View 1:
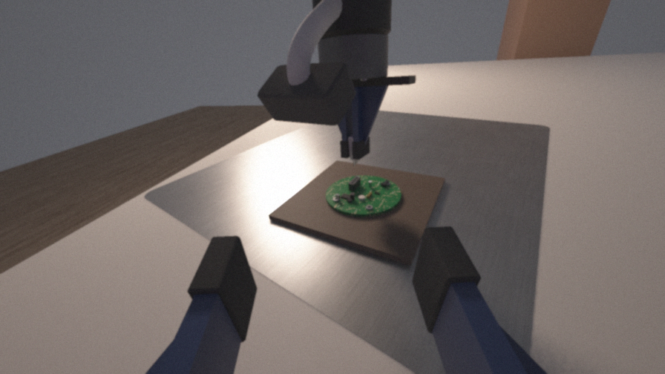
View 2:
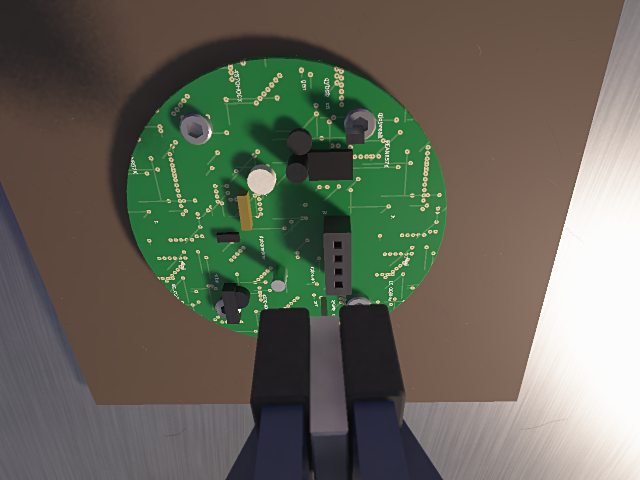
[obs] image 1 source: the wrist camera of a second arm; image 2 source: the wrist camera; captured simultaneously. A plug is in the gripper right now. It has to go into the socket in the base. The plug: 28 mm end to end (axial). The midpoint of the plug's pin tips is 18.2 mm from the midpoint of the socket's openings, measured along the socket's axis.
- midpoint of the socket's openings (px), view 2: (338, 265)

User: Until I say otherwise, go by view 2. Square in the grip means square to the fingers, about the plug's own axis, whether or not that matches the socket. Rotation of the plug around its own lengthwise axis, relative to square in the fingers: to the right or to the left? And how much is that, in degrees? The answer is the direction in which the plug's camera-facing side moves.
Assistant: 0°

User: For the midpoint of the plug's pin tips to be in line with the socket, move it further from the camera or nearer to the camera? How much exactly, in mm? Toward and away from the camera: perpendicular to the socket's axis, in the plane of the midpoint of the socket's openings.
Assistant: nearer, 0.1 mm

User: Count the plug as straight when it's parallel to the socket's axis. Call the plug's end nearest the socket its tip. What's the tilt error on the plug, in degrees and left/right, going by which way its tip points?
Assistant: 3° left

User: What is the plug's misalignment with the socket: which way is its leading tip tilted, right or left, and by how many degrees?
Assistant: Left, 3 degrees
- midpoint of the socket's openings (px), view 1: (354, 180)
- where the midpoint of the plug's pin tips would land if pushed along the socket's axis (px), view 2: (325, 265)
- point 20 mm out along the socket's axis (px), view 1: (353, 161)

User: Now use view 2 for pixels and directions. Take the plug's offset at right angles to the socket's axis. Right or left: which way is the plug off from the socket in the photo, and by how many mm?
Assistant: Left, 2.6 mm

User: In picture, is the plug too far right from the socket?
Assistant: No
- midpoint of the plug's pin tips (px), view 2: (324, 322)
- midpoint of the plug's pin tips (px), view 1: (356, 163)
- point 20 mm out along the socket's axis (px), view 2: (339, 328)
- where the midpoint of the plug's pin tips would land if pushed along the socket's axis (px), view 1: (356, 180)
